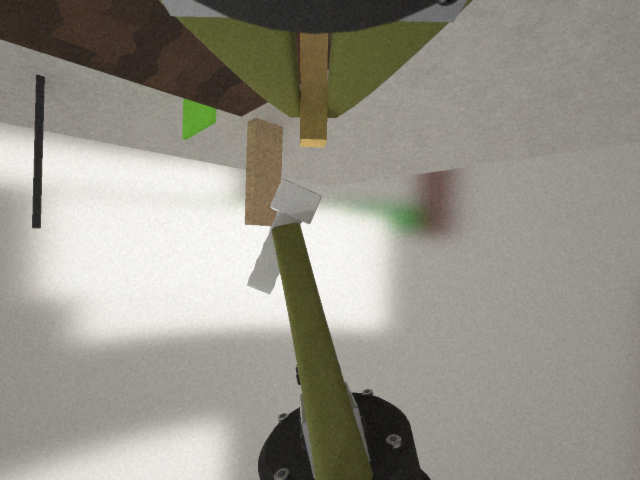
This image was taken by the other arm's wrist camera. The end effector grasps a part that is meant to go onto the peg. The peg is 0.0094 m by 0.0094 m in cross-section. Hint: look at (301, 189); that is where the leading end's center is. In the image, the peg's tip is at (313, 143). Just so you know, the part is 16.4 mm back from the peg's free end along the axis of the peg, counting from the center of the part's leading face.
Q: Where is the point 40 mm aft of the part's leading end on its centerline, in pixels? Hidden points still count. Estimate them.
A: (260, 286)

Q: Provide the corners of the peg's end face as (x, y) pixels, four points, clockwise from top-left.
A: (300, 138), (327, 139), (324, 147), (299, 146)

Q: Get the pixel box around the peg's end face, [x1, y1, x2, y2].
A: [299, 138, 327, 147]

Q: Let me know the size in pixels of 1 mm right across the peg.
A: 2.7

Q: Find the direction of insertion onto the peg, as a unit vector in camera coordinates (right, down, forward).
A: [0.01, -1.00, -0.01]

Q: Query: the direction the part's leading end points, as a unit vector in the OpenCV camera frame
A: [0.40, -0.92, 0.00]

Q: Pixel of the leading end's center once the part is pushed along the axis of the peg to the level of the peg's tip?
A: (301, 146)

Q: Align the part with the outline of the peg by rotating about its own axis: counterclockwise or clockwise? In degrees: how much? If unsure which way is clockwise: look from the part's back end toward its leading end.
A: counterclockwise, 1°

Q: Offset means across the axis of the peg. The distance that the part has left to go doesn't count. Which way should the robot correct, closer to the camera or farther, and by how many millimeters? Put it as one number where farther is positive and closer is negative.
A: -3.9 mm

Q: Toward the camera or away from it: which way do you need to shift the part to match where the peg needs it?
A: Toward

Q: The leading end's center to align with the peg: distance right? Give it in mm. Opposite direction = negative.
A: +4.1

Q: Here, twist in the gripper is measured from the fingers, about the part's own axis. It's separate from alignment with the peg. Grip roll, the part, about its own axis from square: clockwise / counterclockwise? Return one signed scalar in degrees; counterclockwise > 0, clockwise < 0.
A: -1

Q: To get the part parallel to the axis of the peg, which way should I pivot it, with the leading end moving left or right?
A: left

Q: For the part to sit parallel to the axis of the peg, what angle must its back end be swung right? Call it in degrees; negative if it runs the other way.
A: +23
